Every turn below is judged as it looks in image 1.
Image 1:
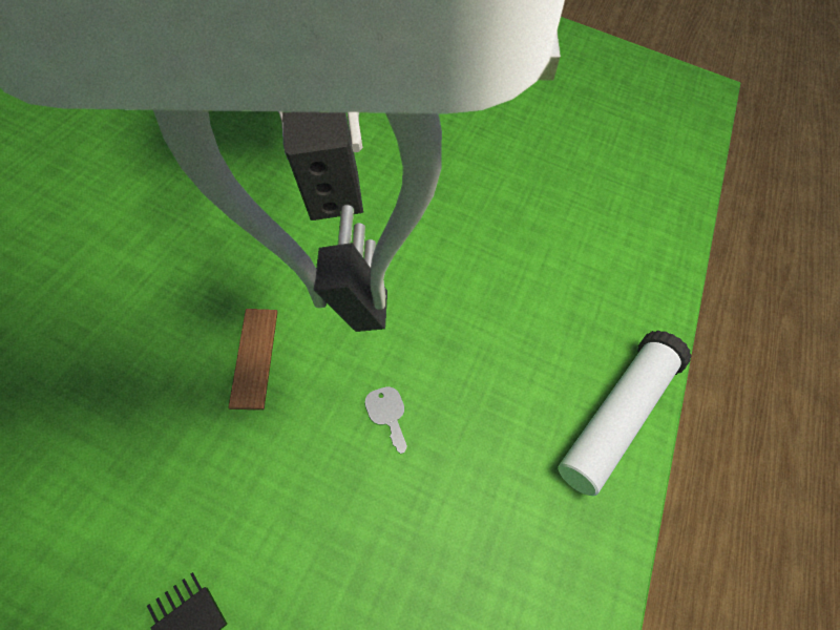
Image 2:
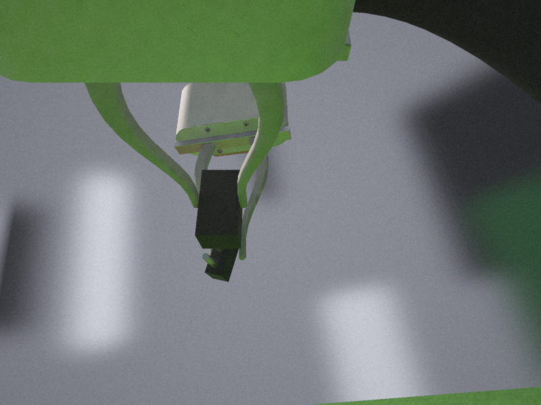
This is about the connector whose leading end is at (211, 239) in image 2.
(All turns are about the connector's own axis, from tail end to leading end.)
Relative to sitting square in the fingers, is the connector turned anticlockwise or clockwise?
anticlockwise
